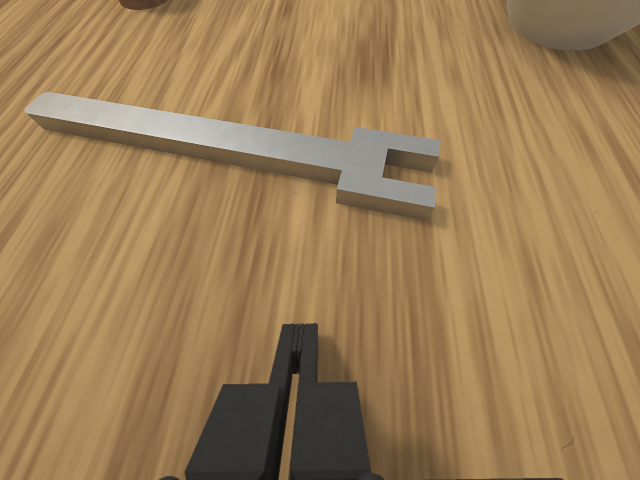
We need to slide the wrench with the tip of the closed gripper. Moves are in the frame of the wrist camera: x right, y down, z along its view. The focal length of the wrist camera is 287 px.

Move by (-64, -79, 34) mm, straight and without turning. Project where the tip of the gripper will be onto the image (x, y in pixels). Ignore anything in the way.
(181, 159)

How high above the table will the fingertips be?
13 mm

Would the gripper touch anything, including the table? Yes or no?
No

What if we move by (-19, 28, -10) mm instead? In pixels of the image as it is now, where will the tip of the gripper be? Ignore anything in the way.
(247, 419)

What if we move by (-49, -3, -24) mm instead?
(139, 350)
